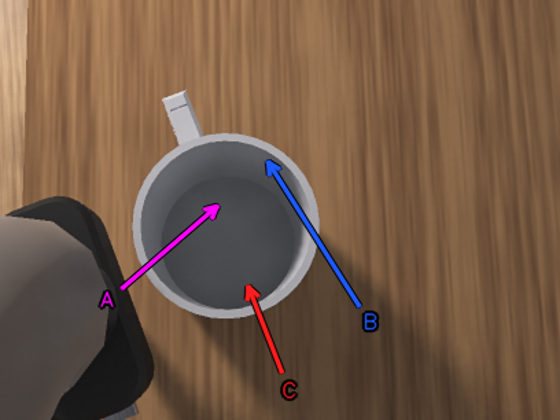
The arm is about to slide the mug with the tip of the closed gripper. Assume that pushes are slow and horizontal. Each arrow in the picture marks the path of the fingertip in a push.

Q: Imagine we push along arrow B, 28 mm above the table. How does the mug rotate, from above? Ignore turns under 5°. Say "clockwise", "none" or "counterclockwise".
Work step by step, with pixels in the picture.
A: The push goes from [359, 305] to [268, 162].
In the picture, it goes mostly up.
The center of mass is at [223, 225].
The push's line passes right of the center of mass.
Pushing up, right of the center of mass, turns it counterclockwise.
Answer: counterclockwise
